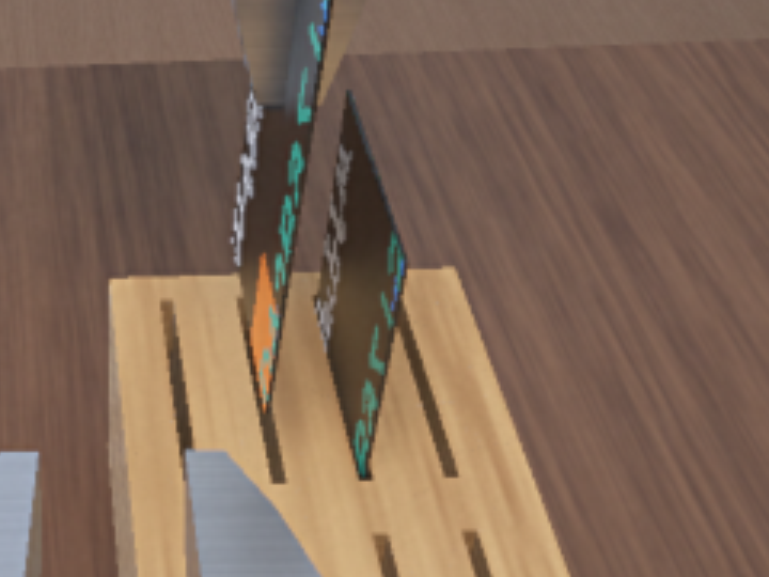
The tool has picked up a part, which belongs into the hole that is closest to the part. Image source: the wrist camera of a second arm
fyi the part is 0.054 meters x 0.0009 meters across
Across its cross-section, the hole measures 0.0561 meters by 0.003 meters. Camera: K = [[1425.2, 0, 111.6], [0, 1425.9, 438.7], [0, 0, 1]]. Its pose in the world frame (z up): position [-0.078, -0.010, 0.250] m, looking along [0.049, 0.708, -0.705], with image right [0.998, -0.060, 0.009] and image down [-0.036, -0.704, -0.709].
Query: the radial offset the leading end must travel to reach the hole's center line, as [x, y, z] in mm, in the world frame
[3.4, 0.1, 0.0]
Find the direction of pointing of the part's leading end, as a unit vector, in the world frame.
[-0.03, -0.02, -1.00]
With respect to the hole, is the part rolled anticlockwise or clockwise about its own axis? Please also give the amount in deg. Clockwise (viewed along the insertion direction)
Clockwise, 0.7°
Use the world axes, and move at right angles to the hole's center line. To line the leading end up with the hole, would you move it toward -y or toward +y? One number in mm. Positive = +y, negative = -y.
0
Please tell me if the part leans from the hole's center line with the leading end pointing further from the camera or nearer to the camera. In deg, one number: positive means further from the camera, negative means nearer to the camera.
-1.5
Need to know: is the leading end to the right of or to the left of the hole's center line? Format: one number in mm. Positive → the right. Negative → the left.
-3
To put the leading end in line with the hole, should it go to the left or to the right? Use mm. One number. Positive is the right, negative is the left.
3
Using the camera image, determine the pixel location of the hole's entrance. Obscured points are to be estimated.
[259, 383]
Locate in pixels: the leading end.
[249, 321]
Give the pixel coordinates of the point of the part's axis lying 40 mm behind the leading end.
[273, 144]
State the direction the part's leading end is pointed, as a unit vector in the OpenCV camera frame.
[-0.04, 0.72, 0.69]
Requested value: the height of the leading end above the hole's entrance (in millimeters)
17 mm
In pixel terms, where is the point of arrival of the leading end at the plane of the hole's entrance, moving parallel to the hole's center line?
[243, 384]
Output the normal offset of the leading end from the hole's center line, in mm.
3 mm
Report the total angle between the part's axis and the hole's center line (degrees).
2.1°
